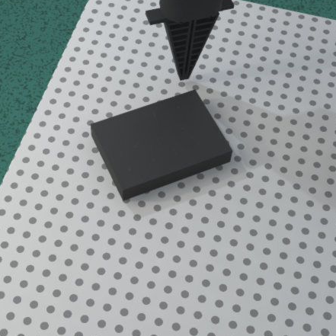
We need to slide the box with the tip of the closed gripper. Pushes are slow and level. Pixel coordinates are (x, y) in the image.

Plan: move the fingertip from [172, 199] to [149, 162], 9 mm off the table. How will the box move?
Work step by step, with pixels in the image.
In the image, it goes mostly up.
The center of mass is at [160, 143].
The push's line passes left of the center of mass.
Pushing up, left of the center of mass, turns it clockwise.
Answer: It slides, and turns clockwise by about 15° (seen from above).
